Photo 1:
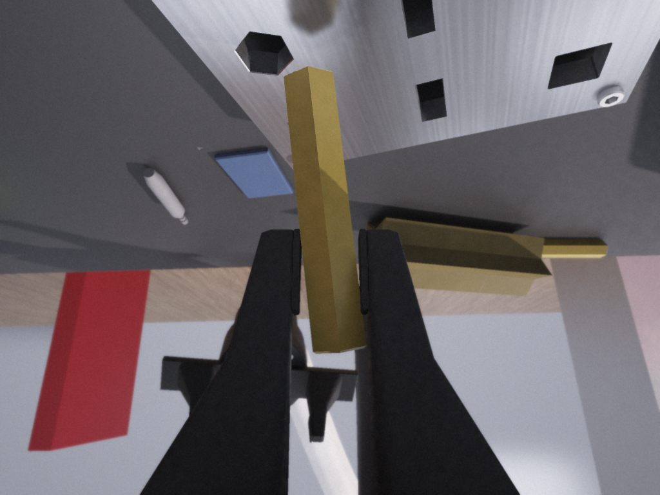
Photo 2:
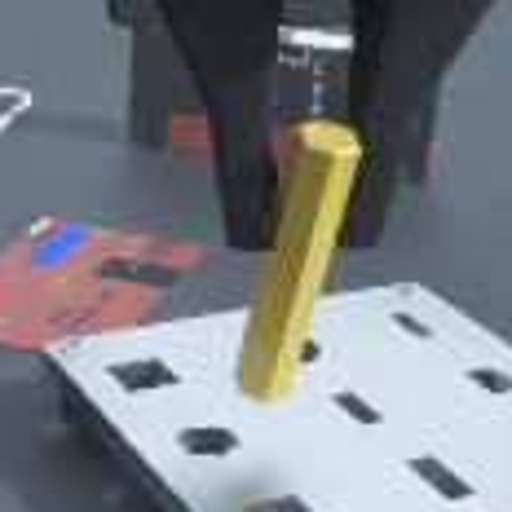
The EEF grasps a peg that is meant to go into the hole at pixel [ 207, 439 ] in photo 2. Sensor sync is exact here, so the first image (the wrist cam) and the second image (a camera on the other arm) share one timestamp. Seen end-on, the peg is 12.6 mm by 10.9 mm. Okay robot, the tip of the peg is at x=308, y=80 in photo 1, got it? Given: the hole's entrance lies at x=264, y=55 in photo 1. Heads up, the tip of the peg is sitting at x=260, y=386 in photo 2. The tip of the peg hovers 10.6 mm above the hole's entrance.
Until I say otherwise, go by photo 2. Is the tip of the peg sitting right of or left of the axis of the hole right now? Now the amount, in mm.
10 mm right
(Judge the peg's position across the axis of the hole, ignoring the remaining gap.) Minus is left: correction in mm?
-10 mm
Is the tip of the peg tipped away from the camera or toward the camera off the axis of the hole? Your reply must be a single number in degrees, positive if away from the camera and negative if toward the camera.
+11.7
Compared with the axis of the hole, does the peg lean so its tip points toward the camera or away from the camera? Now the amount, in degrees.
11.7 deg away
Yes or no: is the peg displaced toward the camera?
No
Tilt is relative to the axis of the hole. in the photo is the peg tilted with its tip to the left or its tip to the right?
left
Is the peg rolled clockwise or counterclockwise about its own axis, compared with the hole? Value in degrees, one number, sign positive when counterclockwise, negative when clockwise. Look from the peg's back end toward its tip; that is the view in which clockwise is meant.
-19.1
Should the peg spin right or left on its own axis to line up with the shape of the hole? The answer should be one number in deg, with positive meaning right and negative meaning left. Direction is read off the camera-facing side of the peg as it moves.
+19.1
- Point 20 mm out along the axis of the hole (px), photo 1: x=261, y=123
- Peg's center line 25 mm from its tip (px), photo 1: x=320, y=186
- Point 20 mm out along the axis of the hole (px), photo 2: x=213, y=352
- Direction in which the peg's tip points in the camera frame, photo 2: [-0.21, 0.70, 0.68]
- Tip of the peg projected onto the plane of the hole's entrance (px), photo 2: x=256, y=431
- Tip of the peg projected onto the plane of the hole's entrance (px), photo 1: x=308, y=44
